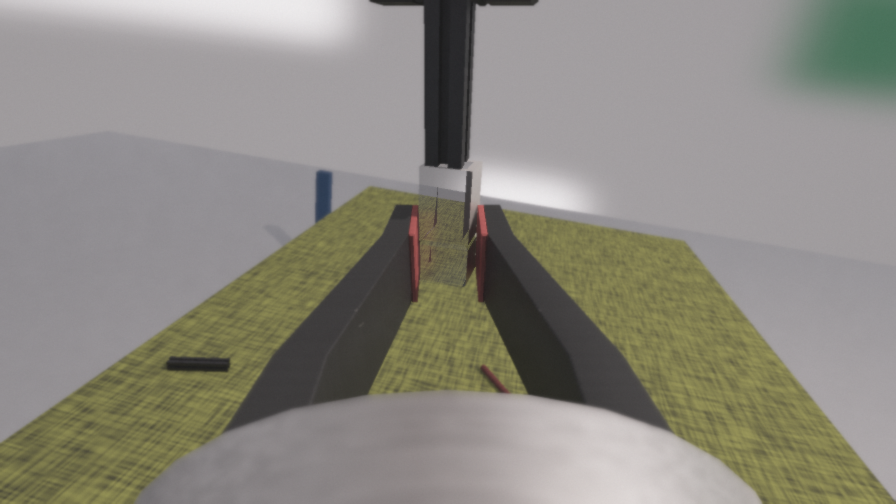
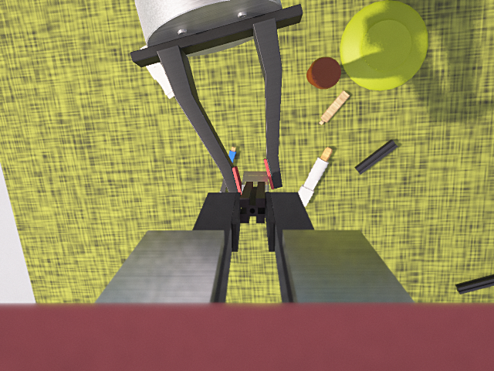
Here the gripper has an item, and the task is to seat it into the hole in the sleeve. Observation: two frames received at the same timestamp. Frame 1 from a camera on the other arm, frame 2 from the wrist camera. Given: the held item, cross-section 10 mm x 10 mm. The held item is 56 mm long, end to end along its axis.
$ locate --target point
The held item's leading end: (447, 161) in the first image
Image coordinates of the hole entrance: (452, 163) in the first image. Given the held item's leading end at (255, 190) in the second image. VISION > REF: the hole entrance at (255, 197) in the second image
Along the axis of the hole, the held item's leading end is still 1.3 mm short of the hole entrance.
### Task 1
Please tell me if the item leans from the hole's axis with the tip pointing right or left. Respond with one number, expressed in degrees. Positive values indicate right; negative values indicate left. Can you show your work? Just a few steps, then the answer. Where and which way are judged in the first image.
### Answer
Tip at (447, 161)
30 mm back along its center line: (449, 41)
If it were straight, that would be at (452, 41)
The difference has a component of 2.7 px left
At about 4.09 px/mm, that's 2.7 / 4.09 = 0.7 mm
Its tail end leans asin(0.7 / 30) = 1° that way, so its tip points right
Final answer: +1

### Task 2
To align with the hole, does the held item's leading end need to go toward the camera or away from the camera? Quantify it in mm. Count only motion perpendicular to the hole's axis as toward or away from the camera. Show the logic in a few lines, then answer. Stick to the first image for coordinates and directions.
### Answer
The first image: tip at (447, 161), hole at (452, 163)
The second image: tip at (255, 190), hole at (255, 197)
Let g be the gap along the axis, d the offset away from the first image's camera, and s the offset to the right in the first image
s ≈ -1.3 mm
In the first image it looks 0.5 mm out along the axis: 0.98 g + 0.2 d = 0.5
In the second image it looks -3.8 mm out along the axis: 0.29 g + 0.92 d + 0.27 s = -3.8
Solving: g = 1.4 mm, d = -4.2 mm
Final answer: 4.2 mm away

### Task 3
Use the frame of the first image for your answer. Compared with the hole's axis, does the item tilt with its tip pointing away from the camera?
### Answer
yes
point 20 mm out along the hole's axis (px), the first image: (455, 88)
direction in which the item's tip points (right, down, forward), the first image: [-0.02, 0.87, 0.49]
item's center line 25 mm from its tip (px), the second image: (254, 198)
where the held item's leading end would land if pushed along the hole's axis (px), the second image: (255, 190)
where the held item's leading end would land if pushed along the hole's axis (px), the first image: (447, 166)
